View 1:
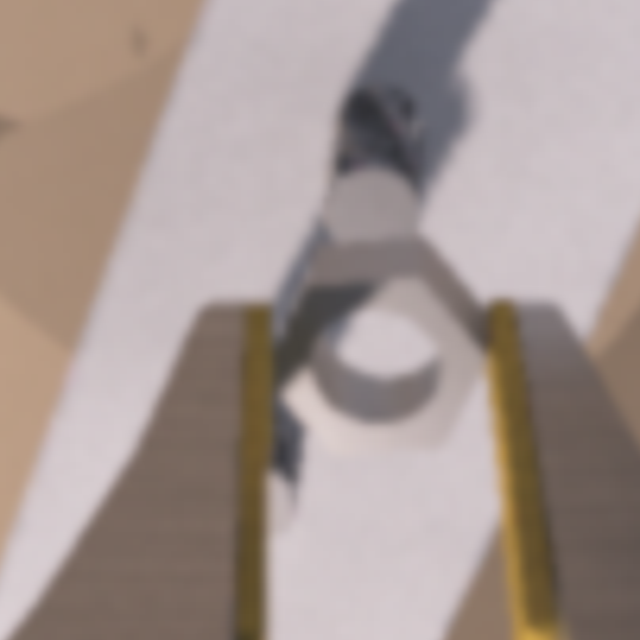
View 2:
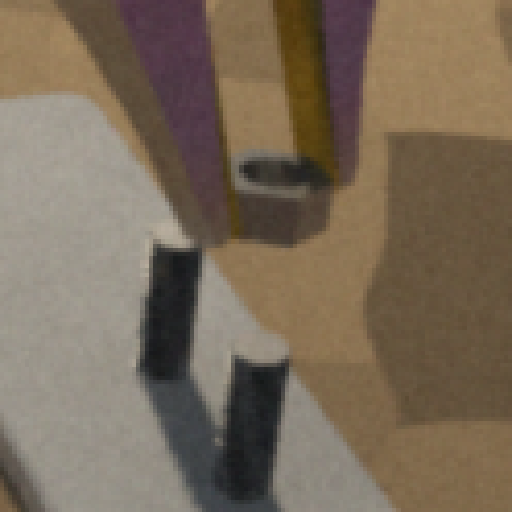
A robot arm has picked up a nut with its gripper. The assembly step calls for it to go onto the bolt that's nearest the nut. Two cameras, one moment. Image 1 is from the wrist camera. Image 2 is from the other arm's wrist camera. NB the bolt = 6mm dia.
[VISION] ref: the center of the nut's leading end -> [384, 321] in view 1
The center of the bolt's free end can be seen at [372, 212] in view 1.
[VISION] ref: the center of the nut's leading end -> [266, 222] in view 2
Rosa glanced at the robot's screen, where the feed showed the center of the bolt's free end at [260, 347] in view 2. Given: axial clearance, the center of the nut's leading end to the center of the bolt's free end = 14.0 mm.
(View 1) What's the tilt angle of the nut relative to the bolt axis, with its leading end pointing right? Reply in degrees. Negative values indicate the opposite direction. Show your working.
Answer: Leading end at [384, 321]
10 mm back along its center line: [365, 419]
If it were straight, that would be at [382, 409]
The difference has a component of 16.0 px left
At about 21.52 px/mm, that's 16.0 / 21.52 = 0.7 mm
Its tail end leans asin(0.7 / 10) = 4° that way, so its leading end points right
So: +4
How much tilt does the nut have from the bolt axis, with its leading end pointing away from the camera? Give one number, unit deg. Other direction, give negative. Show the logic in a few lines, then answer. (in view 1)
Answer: If it were straight, the nut would be seen about 24° from end-on
It's seen about 28° from end-on
Its tail end leans 28 - 24 = 4° away from the camera, so its leading end points towards the camera
So: -4
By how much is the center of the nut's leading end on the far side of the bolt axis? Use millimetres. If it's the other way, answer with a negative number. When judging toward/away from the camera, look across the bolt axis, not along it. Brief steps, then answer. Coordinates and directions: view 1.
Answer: View 1: leading end at [384, 321], bolt at [372, 212]
View 2: leading end at [266, 222], bolt at [260, 347]
Let g be the gap along the axis, d the offset away from view 1's camera, and s the offset to the right in view 1
s ≈ 0.9 mm
In view 1 it looks 5.6 mm out along the axis: 0.35 g + 0.94 d - 0.01 s = 5.6
In view 2 it looks 11.5 mm out along the axis: 0.83 g + 0.38 d - 0.41 s = 11.5
Solving: g = 13.9 mm, d = 0.8 mm
So: +0.8
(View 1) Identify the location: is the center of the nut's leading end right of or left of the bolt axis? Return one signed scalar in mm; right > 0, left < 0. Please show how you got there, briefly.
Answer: Leading end at [384, 321], bolt at [372, 212]
Gap along the axis ≈ 14.0 mm
Pushed straight on, it lands at [386, 224]
Its miss has a component of 14.5 px right
Scale that way ≈ 17.06 px/mm
Offset = 14.5 / 17.06 = 0.8 mm
So: +0.8
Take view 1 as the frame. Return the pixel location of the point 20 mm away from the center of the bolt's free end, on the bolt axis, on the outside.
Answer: [366, 358]
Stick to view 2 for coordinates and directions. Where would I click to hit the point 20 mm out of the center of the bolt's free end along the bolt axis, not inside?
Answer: [286, 167]
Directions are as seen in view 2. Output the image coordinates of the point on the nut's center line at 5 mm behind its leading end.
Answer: [274, 173]
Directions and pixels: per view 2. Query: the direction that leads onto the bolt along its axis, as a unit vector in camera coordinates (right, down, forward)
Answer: [0.00, 0.80, 0.60]
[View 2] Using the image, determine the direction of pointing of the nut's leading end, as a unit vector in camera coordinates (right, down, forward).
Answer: [-0.03, 0.85, 0.52]
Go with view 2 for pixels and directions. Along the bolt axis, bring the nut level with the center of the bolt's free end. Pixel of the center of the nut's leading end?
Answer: [249, 346]
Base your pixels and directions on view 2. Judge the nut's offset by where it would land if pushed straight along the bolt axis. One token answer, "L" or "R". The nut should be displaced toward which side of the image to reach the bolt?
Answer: R
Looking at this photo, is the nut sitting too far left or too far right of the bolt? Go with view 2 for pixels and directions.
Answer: It's sitting too far left.
